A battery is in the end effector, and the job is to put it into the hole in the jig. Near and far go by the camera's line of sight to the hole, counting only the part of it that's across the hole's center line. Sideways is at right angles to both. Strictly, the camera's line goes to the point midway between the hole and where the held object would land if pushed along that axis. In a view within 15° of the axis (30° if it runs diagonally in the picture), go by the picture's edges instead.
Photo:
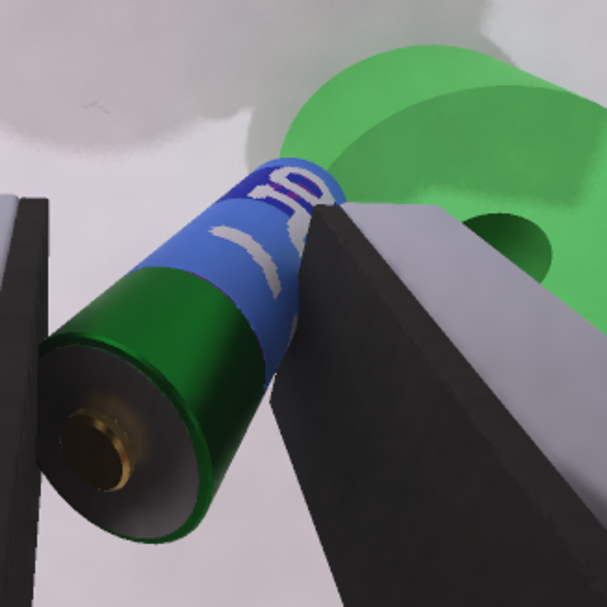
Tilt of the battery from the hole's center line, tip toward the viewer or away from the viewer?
away
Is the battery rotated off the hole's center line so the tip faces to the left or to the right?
right
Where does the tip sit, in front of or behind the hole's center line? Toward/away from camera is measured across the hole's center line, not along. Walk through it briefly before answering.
Tip at (292, 207), hole at (490, 261)
Gap along the axis ≈ 9.4 mm
Pushed straight in, it lands at (284, 180)
Its miss has a component of 161.0 px toward the viewer
Scale that way ≈ 6.01 px/mm
Offset = 161.0 / 6.01 = 26.8 mm
=> in front
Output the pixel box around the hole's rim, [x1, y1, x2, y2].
[432, 213, 552, 306]
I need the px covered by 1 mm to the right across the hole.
7.4
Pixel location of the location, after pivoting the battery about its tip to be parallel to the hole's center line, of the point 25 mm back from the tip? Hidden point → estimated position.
(326, 324)
